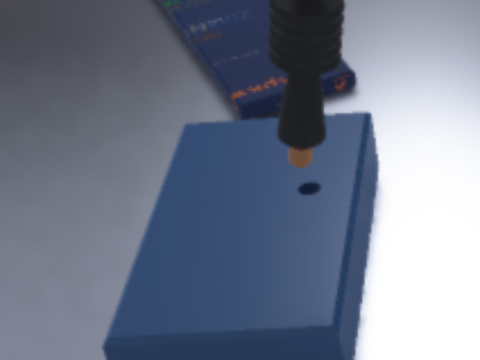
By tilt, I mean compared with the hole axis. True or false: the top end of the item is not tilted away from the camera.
True
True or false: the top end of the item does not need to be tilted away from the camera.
False
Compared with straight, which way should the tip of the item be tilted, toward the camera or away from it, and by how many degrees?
Toward the camera, 10°
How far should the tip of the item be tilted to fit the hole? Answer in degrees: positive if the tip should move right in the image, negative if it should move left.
+10°
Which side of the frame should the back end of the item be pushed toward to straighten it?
Left
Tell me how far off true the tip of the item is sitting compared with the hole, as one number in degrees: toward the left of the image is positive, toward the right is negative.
10°
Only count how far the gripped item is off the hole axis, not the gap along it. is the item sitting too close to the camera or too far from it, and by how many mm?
too close to the camera, 20.3 mm
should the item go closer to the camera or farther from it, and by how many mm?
farther from the camera, 20.3 mm
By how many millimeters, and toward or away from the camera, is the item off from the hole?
20.3 mm toward the camera.
